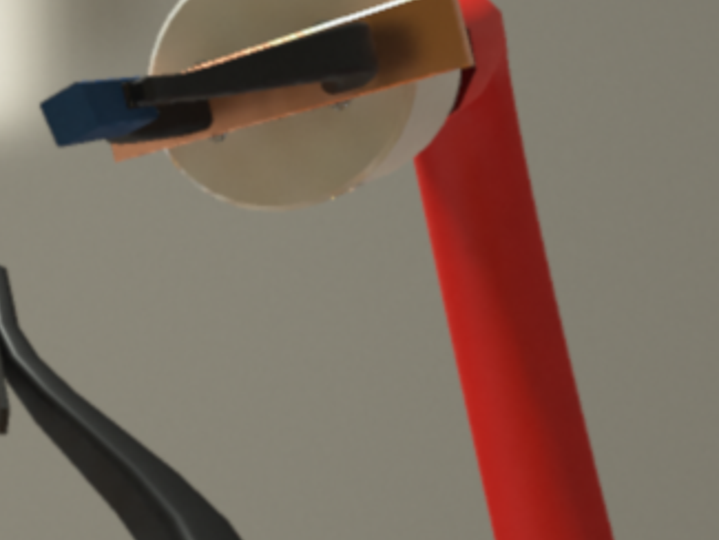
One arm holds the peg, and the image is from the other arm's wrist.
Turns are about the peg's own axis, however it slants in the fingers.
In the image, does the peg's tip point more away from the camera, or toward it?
toward
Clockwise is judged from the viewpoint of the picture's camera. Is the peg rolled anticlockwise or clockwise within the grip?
anticlockwise
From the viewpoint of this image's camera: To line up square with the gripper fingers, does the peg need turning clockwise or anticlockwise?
clockwise
